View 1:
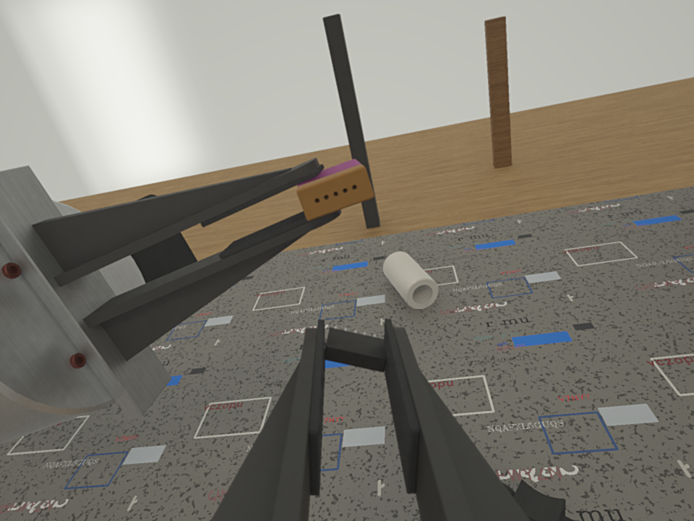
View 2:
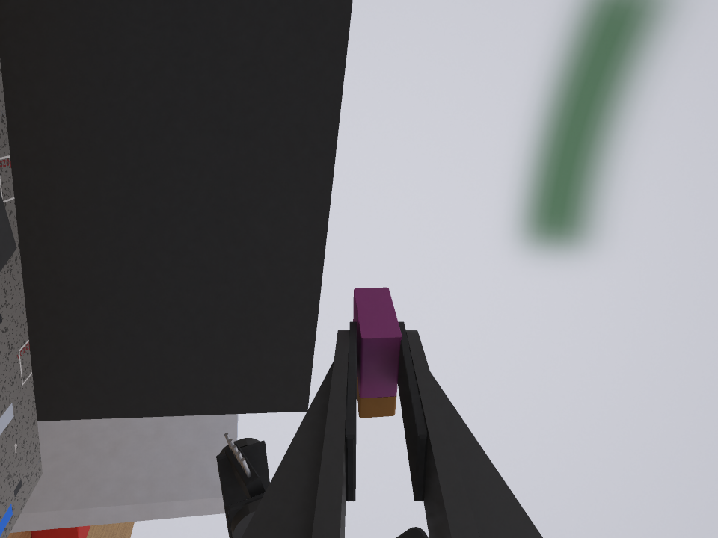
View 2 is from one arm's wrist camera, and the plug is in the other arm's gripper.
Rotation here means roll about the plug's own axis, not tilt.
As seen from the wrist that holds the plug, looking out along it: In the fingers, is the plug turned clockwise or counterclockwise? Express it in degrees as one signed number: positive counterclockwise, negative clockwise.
-12
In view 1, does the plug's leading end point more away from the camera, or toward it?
away
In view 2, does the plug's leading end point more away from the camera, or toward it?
toward
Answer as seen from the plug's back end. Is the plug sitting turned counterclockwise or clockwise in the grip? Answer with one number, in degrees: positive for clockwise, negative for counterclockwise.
12
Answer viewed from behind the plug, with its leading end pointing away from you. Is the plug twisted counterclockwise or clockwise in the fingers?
clockwise
